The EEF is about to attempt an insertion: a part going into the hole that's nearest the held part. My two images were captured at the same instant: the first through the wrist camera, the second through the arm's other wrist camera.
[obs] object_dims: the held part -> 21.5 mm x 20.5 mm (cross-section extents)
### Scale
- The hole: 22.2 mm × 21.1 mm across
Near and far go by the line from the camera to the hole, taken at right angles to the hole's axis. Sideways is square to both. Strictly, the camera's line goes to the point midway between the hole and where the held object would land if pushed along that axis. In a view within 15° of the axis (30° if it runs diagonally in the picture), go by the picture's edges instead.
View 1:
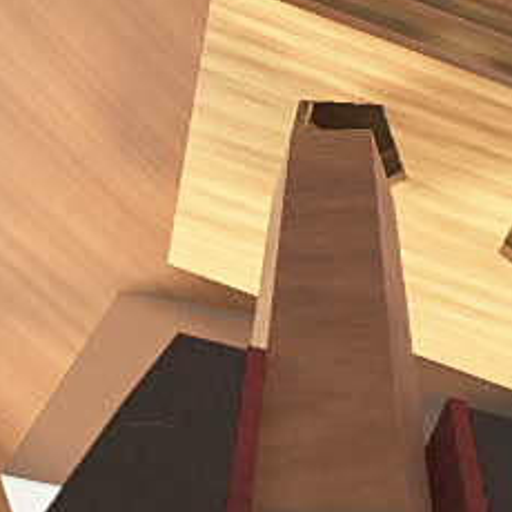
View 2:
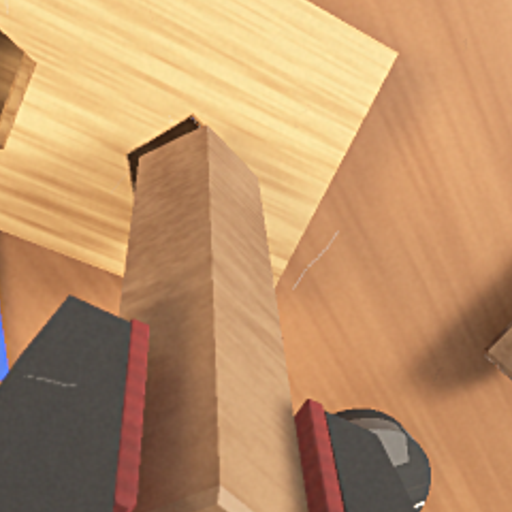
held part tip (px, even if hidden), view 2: [195, 183]
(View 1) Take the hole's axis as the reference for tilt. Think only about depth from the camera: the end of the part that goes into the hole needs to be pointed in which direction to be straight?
Toward the camera
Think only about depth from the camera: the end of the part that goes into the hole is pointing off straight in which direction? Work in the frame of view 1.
Away from the camera
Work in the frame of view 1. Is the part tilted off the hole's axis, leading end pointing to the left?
yes
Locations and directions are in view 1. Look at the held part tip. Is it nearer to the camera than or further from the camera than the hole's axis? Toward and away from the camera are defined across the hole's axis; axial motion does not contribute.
further
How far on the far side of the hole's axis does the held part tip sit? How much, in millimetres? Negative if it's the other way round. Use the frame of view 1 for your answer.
1.3
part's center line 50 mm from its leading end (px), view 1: [331, 323]
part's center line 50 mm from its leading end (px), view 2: [196, 322]
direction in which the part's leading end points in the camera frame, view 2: [0.00, -0.60, 0.80]
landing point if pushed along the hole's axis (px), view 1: [341, 160]
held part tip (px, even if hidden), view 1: [332, 180]
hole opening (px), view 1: [343, 154]
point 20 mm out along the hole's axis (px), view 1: [316, 214]
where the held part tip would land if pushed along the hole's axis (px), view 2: [186, 173]
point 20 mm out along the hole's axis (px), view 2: [211, 210]
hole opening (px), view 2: [183, 179]
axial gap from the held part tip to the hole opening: 7.1 mm
